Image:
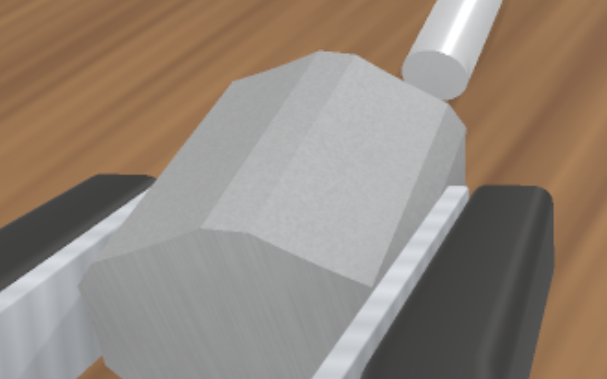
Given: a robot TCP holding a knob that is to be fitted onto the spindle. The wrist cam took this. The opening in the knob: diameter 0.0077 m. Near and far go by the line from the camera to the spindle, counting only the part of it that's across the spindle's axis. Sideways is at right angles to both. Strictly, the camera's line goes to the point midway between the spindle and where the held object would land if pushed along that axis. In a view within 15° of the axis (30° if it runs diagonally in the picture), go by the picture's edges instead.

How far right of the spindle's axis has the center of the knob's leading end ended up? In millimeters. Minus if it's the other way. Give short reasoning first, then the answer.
Leading end at (348, 149), spindle at (434, 76)
Gap along the axis ≈ 11.9 mm
Pushed straight on, it lands at (392, 70)
Its miss has a component of 40.7 px left
Scale that way ≈ 9.1 px/mm
Offset = 40.7 / 9.1 = 4.5 mm
Answer: -4.5

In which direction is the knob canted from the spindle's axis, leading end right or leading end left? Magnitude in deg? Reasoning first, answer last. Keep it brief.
Leading end at (348, 149)
20 mm back along its center line: (249, 335)
If it were straight, that would be at (245, 338)
The difference has a component of 2.5 px right
At about 13.2 px/mm, that's 2.5 / 13.2 = 0.2 mm
Its rear end leans asin(0.2 / 20) = 1° that way, so its leading end points left
Answer: 1 degree left

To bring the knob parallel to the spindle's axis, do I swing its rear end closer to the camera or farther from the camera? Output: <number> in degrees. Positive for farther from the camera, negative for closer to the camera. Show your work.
Leading end at (348, 149)
20 mm back along its center line: (249, 335)
If it were straight, that would be at (245, 338)
The difference has a component of 4.0 px closer to the camera
At about 7.24 px/mm, that's 4.0 / 7.24 = 0.6 mm
Its rear end leans asin(0.6 / 20) = 2° that way, so its leading end points farther from the camera
Answer: 2
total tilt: 2 degrees
